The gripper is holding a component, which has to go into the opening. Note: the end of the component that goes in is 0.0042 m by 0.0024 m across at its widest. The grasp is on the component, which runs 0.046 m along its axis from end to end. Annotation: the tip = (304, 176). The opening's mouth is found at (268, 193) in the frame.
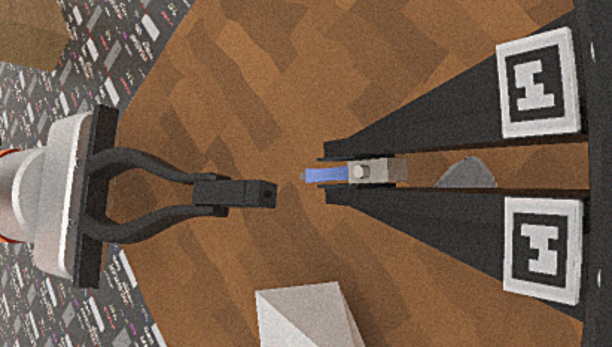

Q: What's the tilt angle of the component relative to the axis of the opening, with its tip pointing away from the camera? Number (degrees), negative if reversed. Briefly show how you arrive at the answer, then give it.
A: If it were straight, the component would be seen about 55° from end-on
It's seen about 37° from end-on
Its rear end leans 55 - 37 = 18° nearer to the camera, so its tip points further from the camera
=> 18
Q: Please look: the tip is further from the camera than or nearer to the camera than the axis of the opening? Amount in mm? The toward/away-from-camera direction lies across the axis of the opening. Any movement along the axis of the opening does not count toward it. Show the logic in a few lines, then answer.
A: Tip at (304, 176), opening at (268, 193)
Gap along the axis ≈ 13.4 mm
Pushed straight in, it lands at (275, 177)
Its miss has a component of 8.1 px further from the camera
Scale that way ≈ 1.65 px/mm
Offset = 8.1 / 1.65 = 4.9 mm
=> further, 4.9 mm
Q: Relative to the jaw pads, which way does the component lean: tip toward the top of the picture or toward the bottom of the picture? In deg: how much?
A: down, 2°
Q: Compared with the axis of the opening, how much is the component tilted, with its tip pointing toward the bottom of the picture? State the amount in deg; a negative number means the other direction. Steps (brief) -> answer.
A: Tip at (304, 176)
30 mm back along its center line: (361, 172)
If it were straight, that would be at (378, 173)
The difference has a component of 1.6 px toward the top of the picture
At about 3.08 px/mm, that's 1.6 / 3.08 = 0.5 mm
Its rear end leans asin(0.5 / 30) = 1° that way, so its tip points toward the bottom of the picture
=> 1
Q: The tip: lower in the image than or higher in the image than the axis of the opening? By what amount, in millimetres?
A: higher, 6.2 mm
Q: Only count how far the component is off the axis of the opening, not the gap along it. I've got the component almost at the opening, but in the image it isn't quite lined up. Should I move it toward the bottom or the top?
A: bottom
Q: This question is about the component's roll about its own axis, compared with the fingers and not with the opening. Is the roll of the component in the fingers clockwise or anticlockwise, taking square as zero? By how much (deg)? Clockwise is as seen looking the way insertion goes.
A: Unclear from this view: probably between 6° clockwise and 43° anticlockwise. I'd look again from closer, or from another side.
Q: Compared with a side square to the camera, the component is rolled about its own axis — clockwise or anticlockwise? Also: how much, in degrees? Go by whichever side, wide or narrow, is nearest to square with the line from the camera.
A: Unclear from this view: somewhere between 27° clockwise and 22° anticlockwise. A closer look or another angle would help.
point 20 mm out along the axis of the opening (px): (312, 193)
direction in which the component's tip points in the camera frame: [-0.54, 0.02, 0.84]
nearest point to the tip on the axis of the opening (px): (297, 193)
